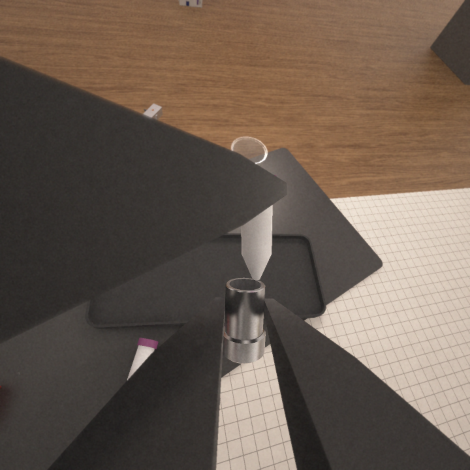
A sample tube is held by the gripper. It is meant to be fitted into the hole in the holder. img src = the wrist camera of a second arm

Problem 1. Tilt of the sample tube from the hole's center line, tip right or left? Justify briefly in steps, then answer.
Tip at [256, 278]
30 mm back along its center line: [256, 223]
If it were straight, that would be at [258, 223]
The difference has a component of 2.2 px left
At about 1.96 px/mm, that's 2.2 / 1.96 = 1.1 mm
Its back end leans asin(1.1 / 30) = 2° that way, so its tip points right
So: Right

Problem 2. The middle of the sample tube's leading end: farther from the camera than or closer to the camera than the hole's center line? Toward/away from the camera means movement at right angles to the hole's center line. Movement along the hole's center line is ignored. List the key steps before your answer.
Tip at [256, 278], hole at [245, 284]
Gap along the axis ≈ 0.3 mm
Pushed straight in, it lands at [256, 279]
Its miss has a component of 5.3 px farther from the camera
Scale that way ≈ 0.66 px/mm
Offset = 5.3 / 0.66 = 8.0 mm
So: Farther

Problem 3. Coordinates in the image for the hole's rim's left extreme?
[229, 283]

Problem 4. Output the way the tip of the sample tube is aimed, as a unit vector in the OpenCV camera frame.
[0.01, 0.98, 0.22]
